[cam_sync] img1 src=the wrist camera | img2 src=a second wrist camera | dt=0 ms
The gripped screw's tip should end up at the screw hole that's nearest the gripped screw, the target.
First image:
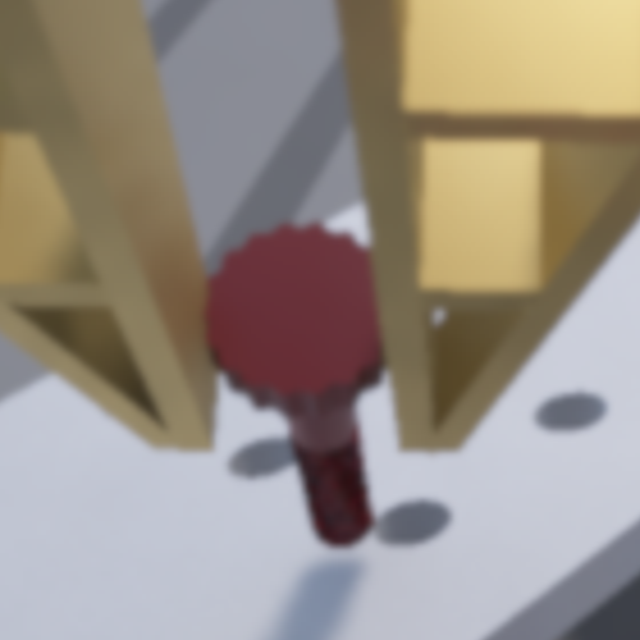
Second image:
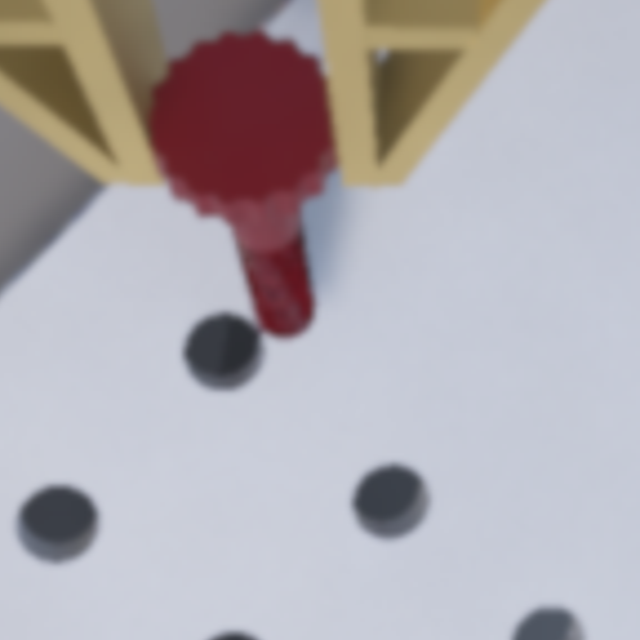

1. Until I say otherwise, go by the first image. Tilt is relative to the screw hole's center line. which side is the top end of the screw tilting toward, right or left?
right
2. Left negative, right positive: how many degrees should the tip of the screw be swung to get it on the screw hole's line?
2°
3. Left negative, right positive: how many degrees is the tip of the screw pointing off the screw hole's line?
-2°
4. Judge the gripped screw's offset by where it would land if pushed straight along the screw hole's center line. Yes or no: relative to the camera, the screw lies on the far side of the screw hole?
No
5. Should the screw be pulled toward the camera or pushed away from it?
pushed
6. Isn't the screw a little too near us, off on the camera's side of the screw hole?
Yes
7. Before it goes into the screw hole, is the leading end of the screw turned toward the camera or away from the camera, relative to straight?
away
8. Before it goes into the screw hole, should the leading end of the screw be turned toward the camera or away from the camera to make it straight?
toward
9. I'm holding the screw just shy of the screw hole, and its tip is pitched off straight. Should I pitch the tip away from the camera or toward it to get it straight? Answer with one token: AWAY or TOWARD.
TOWARD
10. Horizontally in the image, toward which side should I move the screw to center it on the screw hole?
The right.
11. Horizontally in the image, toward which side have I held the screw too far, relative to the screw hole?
The left.
